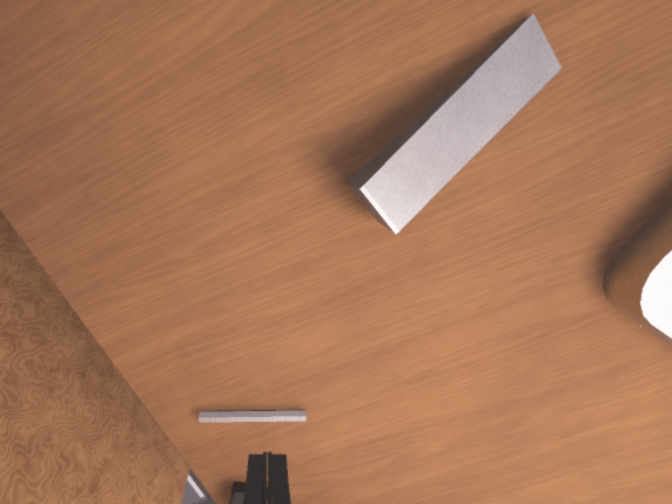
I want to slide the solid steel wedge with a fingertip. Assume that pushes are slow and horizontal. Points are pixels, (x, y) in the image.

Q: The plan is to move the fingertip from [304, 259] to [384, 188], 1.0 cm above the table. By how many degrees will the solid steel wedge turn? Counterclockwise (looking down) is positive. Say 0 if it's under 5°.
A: 0
